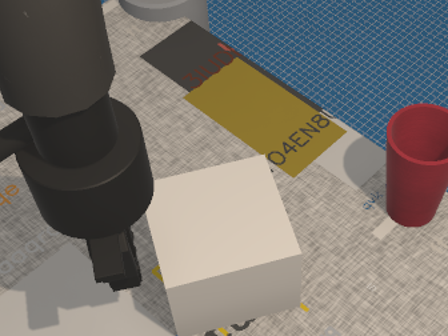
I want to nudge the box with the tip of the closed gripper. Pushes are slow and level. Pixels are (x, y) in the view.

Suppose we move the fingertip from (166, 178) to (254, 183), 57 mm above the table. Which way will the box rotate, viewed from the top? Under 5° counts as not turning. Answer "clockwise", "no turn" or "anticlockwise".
clockwise
